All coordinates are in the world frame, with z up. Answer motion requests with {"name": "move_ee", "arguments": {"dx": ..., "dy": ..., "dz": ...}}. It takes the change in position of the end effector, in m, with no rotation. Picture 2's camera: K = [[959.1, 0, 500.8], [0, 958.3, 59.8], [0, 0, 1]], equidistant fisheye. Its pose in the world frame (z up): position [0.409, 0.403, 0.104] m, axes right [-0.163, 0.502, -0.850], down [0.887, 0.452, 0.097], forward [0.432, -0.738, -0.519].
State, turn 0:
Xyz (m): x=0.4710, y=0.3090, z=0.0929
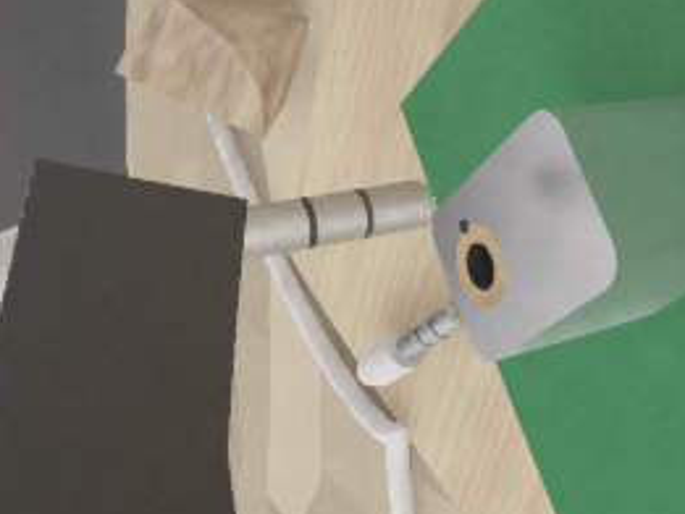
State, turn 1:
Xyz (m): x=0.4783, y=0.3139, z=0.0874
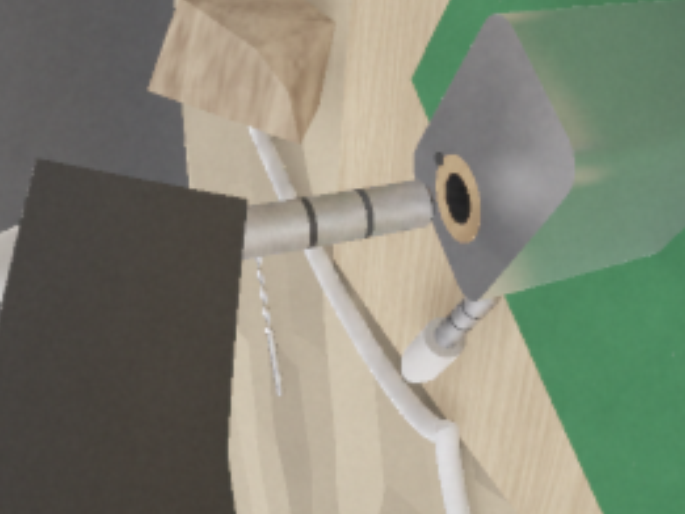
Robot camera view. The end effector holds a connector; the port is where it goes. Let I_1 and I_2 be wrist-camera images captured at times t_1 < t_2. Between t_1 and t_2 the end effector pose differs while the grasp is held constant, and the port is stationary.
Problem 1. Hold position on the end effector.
{"name": "move_ee", "arguments": {"dx": 0.0000, "dy": 0.0000, "dz": 0.0000}}
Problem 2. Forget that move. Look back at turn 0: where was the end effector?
x=0.4710, y=0.3090, z=0.0929
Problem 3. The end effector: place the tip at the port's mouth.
{"name": "move_ee", "arguments": {"dx": 0.0003, "dy": 0.0001, "dz": -0.0046}}
